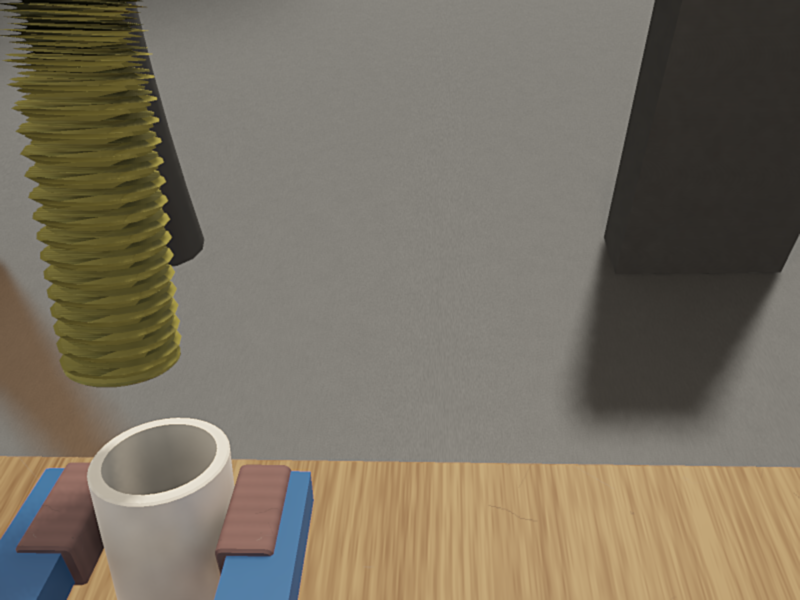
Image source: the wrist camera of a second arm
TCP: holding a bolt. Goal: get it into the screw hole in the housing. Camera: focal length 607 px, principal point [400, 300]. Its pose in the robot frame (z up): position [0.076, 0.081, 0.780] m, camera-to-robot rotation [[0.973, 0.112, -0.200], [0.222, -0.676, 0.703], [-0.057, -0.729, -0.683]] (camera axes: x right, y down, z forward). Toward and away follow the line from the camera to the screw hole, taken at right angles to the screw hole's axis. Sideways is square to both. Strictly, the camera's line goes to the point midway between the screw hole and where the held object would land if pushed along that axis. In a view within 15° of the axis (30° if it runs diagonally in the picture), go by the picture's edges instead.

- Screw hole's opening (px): [160, 456]
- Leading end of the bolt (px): [124, 361]
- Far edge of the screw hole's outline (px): [154, 426]
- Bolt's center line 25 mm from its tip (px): [104, 225]
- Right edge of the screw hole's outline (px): [216, 442]
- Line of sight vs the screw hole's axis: 53°
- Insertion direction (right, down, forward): [-0.02, 0.91, 0.42]
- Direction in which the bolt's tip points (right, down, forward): [-0.05, 0.92, 0.39]
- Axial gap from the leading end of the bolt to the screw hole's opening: 23 mm
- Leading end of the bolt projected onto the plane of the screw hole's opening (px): [144, 463]
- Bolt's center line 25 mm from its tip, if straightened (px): [97, 226]
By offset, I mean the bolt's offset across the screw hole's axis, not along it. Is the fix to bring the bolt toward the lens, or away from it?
Away from the lens, 1 mm.
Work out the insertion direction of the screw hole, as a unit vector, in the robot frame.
[0.00, -0.32, -0.95]
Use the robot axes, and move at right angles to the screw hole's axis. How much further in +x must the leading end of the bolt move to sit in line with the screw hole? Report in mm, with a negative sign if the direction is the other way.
2
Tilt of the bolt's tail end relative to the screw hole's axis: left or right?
Right
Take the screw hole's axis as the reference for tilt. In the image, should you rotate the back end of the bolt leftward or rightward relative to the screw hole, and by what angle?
Leftward, 2°
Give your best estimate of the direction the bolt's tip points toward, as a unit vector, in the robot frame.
[-0.03, -0.36, -0.93]
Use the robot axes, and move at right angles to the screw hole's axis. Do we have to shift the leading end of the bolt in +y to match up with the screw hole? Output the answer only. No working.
Yes
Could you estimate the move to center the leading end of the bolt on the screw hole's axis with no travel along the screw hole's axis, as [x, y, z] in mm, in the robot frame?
[1.8, 2.4, -0.8]
